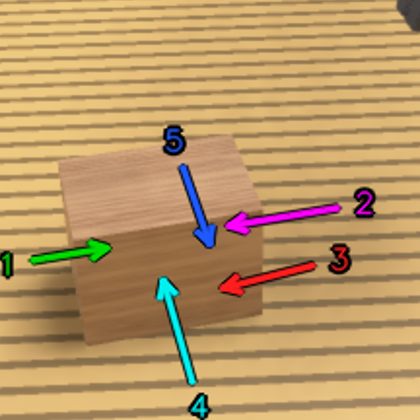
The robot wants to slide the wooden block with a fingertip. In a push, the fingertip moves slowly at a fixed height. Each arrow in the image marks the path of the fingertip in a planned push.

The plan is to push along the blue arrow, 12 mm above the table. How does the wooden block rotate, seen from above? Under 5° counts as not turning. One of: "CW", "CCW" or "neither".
CW
